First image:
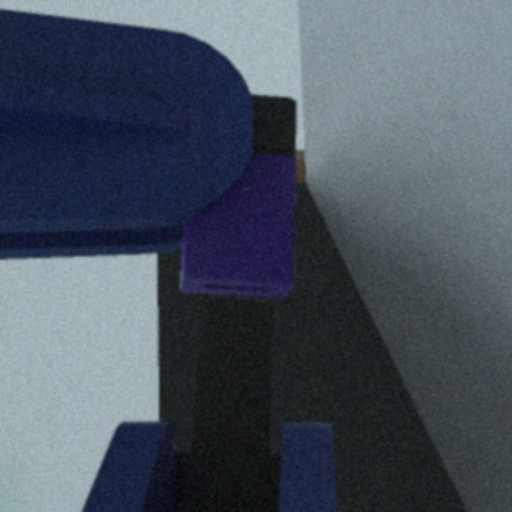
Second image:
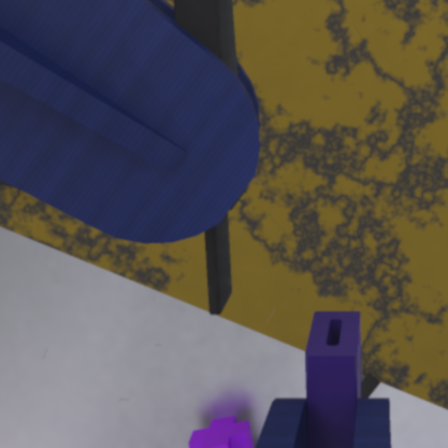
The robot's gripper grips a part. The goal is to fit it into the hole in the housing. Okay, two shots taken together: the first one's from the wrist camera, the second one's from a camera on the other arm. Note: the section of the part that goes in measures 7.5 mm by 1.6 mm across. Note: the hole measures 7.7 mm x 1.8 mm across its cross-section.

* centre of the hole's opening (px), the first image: (236, 288)
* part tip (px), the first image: (235, 302)
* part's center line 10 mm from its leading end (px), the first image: (232, 404)
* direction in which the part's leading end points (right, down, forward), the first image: [0.00, -0.90, 0.43]
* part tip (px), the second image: (221, 303)
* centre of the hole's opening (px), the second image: (334, 331)
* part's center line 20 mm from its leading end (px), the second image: (213, 160)
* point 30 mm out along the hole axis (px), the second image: (330, 121)
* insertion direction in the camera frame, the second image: [0.00, 0.97, 0.23]
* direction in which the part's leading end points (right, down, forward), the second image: [0.00, 0.97, 0.22]
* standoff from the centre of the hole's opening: 5.2 mm
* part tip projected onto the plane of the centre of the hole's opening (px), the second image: (223, 337)
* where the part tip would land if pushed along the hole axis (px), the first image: (237, 252)
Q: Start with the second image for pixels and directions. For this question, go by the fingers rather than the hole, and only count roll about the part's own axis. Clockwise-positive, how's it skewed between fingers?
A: +10°
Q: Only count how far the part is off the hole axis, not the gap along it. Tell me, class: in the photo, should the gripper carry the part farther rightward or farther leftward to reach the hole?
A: It should carry it farther rightward.
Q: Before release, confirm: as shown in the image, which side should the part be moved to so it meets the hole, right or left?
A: Right
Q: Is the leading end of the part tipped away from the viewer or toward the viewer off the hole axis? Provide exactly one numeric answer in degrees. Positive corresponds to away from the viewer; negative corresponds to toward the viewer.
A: 0
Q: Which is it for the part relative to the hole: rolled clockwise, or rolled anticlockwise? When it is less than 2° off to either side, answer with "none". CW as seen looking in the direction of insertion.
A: none
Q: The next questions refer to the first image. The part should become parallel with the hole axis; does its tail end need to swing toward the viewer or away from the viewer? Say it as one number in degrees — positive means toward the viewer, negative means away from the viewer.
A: 0
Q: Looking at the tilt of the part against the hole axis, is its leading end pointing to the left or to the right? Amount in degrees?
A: 0°
